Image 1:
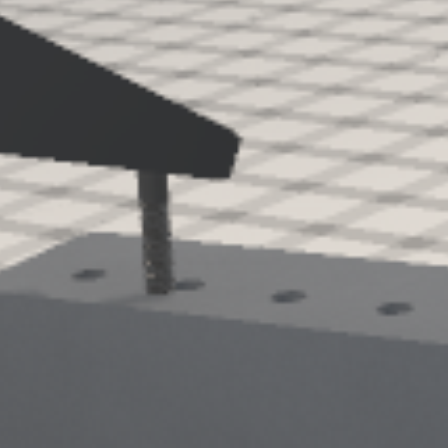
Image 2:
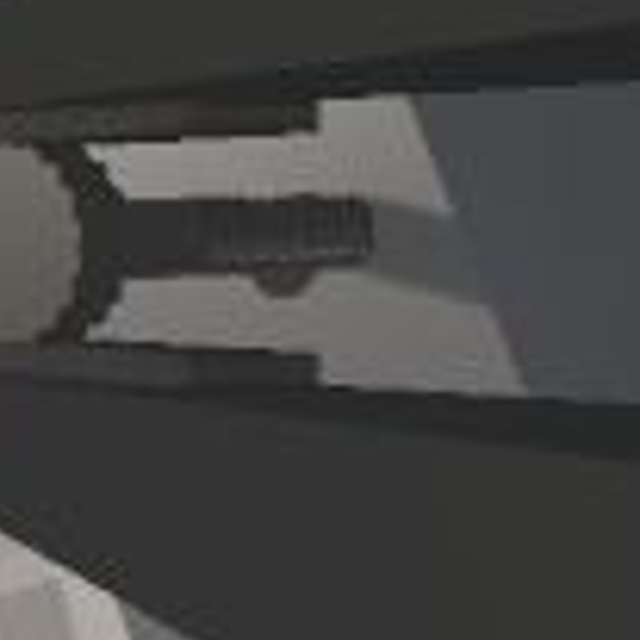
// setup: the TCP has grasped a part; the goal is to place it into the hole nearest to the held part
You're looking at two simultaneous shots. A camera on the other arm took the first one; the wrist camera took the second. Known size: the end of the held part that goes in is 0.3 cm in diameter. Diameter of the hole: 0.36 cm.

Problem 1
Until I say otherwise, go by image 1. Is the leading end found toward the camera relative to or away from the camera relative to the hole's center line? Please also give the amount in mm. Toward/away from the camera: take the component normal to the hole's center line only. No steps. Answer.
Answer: toward, 2 mm
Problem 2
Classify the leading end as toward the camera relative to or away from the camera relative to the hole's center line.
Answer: toward
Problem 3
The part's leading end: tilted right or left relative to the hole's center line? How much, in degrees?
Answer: left, 1°
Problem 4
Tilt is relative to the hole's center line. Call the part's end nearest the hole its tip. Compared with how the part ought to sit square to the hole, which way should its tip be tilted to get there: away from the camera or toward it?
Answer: Away from the camera
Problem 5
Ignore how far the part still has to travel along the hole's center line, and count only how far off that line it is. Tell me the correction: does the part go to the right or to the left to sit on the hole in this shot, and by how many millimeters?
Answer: To the right, 3 millimeters
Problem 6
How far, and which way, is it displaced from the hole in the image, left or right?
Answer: 3 mm left
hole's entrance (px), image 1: [186, 285]
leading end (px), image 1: [160, 290]
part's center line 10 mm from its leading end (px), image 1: [153, 190]
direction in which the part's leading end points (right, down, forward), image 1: [0.06, 0.98, 0.18]
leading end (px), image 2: [347, 231]
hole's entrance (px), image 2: [282, 251]
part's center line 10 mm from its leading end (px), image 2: [163, 238]
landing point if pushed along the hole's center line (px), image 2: [354, 231]
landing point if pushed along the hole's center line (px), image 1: [160, 294]
